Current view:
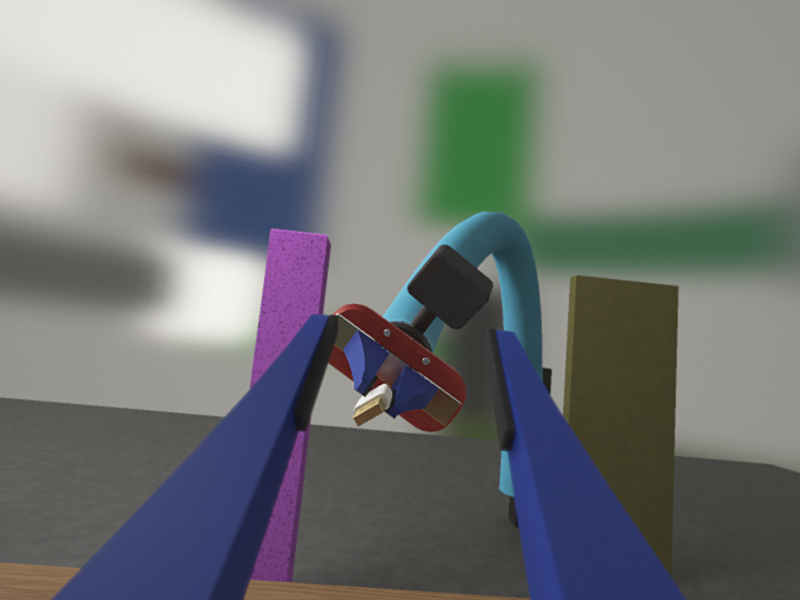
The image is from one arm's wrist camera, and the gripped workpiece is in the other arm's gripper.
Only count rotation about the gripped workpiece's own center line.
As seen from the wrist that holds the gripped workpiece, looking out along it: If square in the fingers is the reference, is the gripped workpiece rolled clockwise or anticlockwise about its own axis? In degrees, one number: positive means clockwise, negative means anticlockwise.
-24
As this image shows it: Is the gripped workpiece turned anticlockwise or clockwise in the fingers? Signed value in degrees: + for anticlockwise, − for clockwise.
-24
